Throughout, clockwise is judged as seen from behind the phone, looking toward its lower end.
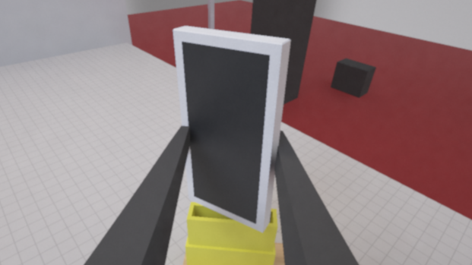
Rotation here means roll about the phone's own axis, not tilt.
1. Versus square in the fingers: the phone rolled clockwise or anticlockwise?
Clockwise
